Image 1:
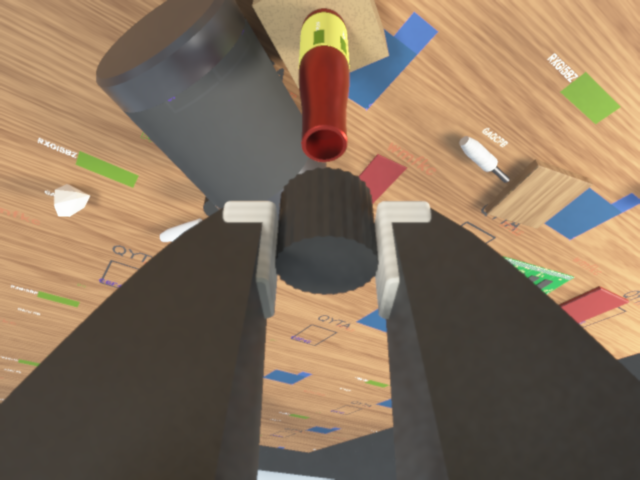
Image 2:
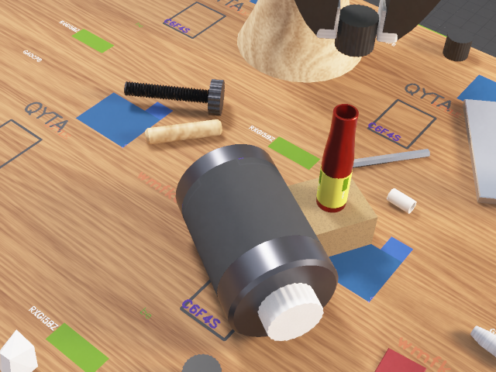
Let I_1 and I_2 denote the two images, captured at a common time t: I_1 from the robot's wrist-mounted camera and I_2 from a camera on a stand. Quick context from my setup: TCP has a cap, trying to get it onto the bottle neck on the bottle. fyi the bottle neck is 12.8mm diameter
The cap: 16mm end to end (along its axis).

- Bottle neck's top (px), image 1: (324,145)
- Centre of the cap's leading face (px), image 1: (325,201)
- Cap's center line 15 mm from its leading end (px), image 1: (326,261)
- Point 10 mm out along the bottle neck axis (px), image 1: (324,169)
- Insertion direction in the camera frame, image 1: [0.01, -0.78, 0.62]
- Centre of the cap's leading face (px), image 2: (354,45)
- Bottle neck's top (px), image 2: (346,111)
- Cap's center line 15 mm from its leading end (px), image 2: (358,18)
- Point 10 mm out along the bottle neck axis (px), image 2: (348,96)
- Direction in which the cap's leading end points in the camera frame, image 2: [-0.03, 0.69, 0.73]
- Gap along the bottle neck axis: 31.9 mm
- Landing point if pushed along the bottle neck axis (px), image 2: (345,97)
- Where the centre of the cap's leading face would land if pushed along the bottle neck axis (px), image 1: (325,109)

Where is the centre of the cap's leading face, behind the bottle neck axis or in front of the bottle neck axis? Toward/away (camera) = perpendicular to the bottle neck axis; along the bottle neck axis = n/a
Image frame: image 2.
Behind

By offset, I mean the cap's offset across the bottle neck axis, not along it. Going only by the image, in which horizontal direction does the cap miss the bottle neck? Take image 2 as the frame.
Leftward

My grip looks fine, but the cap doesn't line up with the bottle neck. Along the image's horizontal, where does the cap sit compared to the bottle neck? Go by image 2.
To the left of it.

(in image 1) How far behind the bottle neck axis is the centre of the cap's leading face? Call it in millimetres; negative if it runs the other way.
-11.2

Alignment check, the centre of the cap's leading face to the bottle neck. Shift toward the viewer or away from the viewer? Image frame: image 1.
Away

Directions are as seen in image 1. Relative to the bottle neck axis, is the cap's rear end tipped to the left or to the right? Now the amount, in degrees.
0 deg
